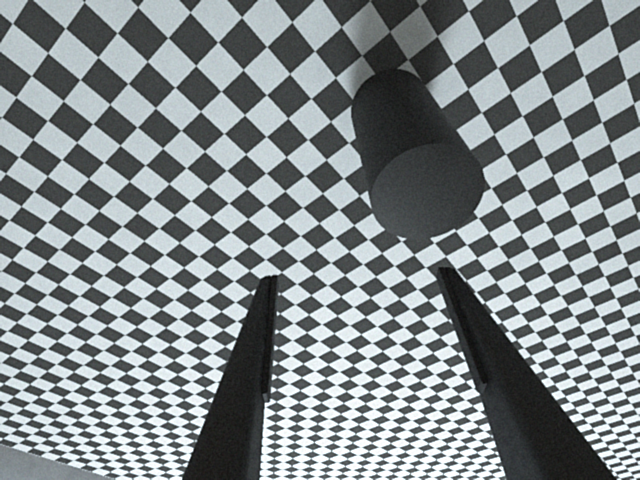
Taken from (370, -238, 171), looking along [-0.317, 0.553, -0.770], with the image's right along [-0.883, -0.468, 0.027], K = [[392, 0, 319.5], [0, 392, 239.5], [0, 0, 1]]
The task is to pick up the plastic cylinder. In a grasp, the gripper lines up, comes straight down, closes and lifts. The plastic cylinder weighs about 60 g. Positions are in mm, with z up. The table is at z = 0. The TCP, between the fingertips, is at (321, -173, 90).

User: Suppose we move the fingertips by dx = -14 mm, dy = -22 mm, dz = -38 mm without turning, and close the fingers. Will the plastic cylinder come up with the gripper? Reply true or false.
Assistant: true

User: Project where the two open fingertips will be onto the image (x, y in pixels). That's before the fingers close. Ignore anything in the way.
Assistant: (348, 171) and (481, 165)

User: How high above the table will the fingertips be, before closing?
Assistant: 52 mm

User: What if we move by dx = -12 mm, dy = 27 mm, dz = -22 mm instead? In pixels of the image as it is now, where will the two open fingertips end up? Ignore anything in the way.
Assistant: (281, 294) and (402, 288)

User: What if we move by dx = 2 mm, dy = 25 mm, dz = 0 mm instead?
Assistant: (241, 325) and (383, 319)

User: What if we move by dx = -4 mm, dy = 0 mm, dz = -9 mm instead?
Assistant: (291, 263) and (439, 256)

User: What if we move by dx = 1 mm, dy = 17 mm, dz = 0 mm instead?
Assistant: (252, 312) and (399, 305)
